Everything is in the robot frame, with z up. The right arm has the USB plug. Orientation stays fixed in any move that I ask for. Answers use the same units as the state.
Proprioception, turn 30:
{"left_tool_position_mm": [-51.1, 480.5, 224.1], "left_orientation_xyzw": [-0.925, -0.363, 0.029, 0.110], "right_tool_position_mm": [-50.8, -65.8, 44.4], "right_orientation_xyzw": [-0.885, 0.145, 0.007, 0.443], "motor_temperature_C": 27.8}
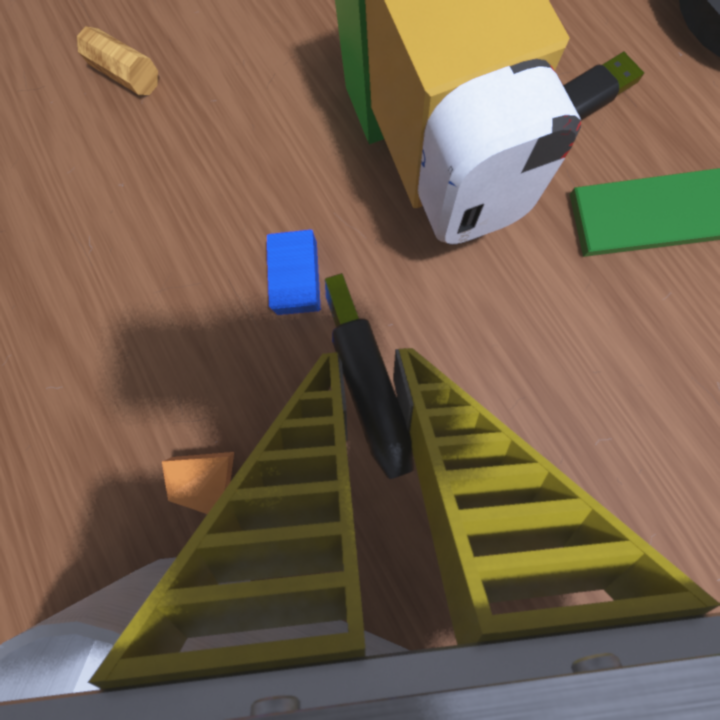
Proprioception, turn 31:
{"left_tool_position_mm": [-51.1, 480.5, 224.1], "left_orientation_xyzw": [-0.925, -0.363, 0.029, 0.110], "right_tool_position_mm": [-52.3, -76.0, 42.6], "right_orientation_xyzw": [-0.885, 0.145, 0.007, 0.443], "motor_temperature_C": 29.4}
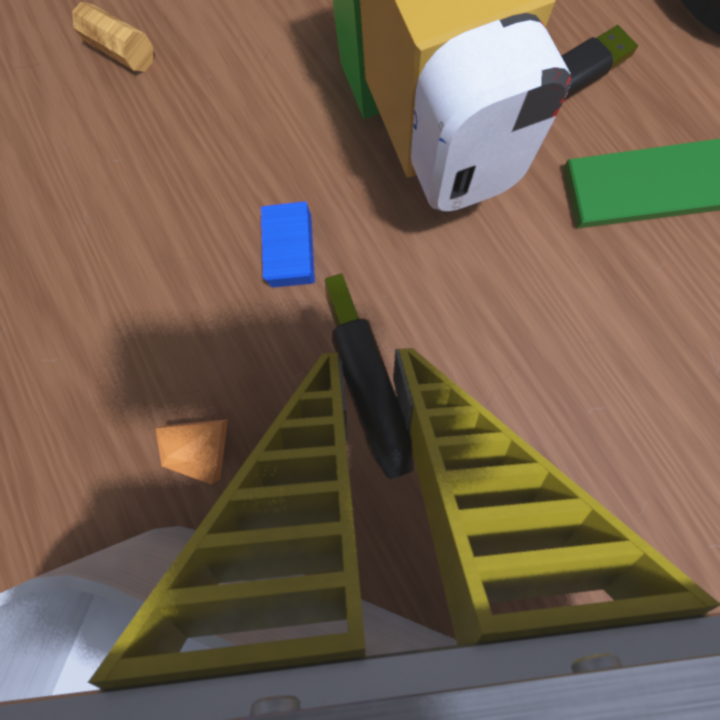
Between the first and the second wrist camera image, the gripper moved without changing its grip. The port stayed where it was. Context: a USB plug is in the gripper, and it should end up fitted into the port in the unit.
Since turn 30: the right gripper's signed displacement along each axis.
[-1.5, -10.2, -1.8]

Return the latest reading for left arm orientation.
[-0.925, -0.363, 0.029, 0.110]
